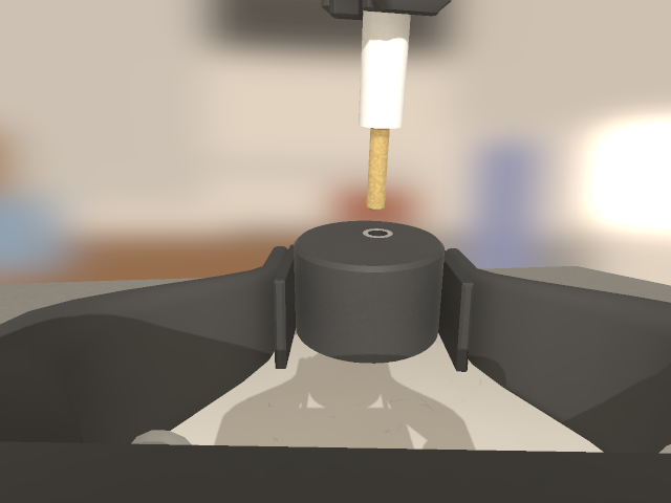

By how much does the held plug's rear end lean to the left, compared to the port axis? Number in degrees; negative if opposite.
-2
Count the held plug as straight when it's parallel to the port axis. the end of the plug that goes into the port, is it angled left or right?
left
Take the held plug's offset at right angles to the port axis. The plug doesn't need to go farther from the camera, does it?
No, it doesn't.
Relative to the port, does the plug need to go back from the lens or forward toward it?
Forward toward the lens, 5.8 mm.
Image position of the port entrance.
[377, 233]
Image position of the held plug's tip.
[375, 209]
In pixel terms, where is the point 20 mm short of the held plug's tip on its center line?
[380, 115]
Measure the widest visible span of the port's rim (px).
20
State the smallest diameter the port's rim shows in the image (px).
6
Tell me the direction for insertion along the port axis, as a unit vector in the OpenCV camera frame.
[0.00, 0.94, 0.34]
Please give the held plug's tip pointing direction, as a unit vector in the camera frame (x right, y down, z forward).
[-0.03, 0.93, 0.37]
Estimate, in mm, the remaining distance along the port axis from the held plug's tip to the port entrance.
3.7 mm
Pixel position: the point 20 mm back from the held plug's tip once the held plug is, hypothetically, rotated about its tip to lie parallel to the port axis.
[378, 115]
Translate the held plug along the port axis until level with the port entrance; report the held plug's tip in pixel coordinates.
[374, 225]
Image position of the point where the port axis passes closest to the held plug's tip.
[378, 216]
